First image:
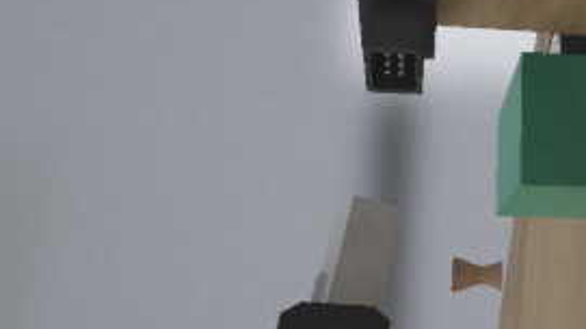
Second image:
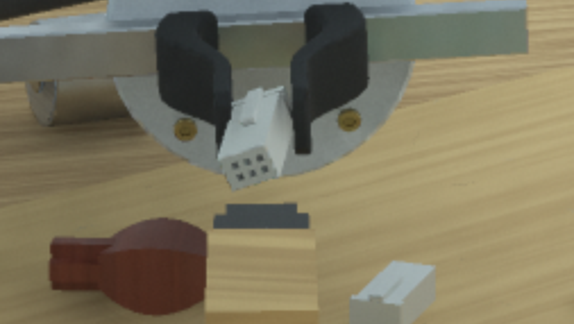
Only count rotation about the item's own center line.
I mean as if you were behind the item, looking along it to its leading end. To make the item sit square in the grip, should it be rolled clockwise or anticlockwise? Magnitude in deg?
Anticlockwise, 19.3 degrees
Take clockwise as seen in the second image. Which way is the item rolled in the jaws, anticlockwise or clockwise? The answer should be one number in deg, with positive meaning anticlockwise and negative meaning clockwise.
19.3
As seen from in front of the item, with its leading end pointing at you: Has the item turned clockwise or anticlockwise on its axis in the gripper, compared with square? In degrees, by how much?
Anticlockwise, 19.3 degrees
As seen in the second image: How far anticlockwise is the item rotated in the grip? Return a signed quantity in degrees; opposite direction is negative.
19.3
